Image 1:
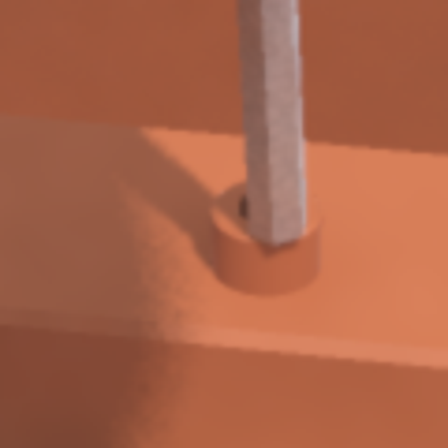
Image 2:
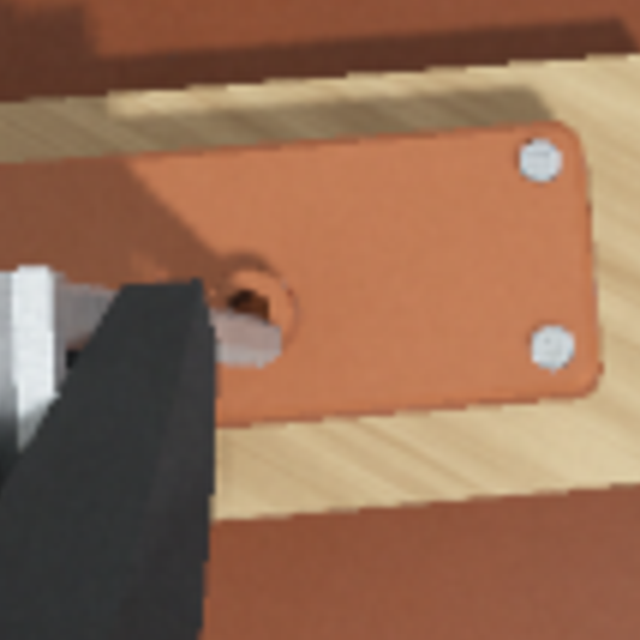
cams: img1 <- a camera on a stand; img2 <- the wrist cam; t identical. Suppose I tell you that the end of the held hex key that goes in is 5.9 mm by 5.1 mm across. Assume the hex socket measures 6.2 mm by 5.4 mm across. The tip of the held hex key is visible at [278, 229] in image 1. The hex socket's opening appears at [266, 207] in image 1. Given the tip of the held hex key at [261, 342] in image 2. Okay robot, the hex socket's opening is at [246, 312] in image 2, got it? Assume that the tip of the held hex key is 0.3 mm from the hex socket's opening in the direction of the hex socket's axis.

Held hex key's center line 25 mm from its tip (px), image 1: [267, 15]
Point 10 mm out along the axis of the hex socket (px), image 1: [269, 121]
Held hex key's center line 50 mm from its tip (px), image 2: [123, 322]
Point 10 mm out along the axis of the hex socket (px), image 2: [228, 304]
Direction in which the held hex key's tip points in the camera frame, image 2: [0.01, 0.10, 1.00]
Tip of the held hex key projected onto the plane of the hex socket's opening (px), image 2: [261, 342]
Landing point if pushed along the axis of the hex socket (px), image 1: [278, 231]

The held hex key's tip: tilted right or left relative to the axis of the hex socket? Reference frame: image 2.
Right

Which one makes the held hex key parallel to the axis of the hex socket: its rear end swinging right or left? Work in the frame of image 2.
Right

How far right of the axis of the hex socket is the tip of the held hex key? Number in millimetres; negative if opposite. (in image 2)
1.9

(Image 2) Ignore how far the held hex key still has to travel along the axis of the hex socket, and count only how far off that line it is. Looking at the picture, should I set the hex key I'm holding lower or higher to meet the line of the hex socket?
higher

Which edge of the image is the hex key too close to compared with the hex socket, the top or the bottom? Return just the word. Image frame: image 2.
bottom

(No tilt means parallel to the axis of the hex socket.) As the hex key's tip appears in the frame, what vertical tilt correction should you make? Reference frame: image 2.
Tip tilted down

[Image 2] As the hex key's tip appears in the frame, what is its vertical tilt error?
Tip tilted up

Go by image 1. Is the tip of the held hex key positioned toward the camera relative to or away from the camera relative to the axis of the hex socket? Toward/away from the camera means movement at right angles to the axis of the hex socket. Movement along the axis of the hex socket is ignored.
Toward

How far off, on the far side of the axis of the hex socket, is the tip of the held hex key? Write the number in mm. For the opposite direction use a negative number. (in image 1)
-3.9
